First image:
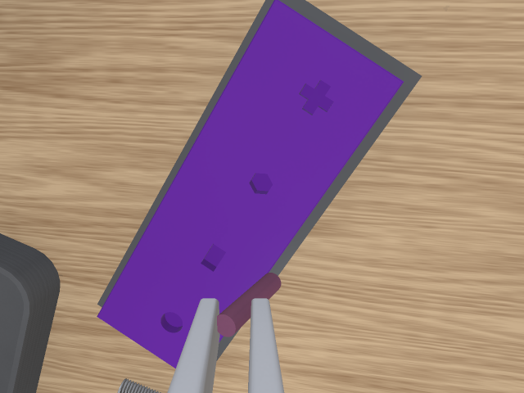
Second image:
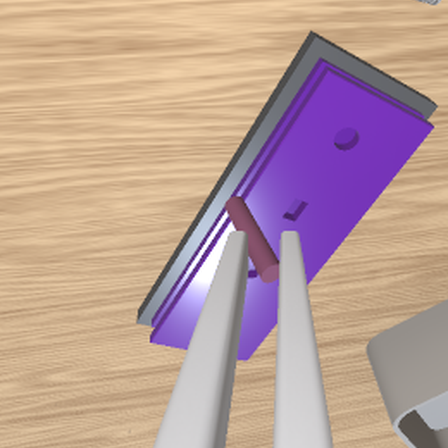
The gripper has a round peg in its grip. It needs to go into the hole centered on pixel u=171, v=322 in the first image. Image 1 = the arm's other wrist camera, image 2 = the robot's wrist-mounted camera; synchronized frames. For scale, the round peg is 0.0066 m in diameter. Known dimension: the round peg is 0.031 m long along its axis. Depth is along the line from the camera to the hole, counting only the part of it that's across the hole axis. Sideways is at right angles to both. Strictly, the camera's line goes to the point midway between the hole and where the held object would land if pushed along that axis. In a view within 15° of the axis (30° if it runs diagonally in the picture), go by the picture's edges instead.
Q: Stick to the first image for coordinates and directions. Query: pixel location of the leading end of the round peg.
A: [272, 281]
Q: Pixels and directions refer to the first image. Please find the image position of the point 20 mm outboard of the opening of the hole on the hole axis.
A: [148, 356]
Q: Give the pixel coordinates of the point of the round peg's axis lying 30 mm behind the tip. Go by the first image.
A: [226, 323]
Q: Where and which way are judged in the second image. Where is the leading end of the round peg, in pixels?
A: [234, 204]
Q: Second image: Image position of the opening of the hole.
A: [346, 139]
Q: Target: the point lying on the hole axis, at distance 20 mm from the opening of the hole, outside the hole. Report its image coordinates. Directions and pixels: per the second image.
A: [367, 175]
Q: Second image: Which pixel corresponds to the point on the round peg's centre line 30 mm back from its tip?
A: [270, 271]
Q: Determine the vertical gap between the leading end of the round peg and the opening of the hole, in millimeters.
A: 1.0 mm
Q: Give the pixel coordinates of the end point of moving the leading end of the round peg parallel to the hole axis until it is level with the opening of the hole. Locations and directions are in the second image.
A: [234, 202]
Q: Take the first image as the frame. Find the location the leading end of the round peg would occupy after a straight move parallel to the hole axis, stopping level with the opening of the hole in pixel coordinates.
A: [272, 280]
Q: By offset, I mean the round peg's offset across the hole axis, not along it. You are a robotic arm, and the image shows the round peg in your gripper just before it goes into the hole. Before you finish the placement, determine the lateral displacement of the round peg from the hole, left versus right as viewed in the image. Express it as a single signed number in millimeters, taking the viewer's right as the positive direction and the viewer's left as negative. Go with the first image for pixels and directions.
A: +23.8 mm
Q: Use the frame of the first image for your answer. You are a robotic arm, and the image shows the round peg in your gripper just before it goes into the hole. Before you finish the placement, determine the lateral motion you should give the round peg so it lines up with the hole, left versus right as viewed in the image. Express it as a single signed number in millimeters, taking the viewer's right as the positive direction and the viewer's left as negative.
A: -23.8 mm
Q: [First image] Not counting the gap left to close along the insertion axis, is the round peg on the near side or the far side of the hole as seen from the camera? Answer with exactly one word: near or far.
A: near
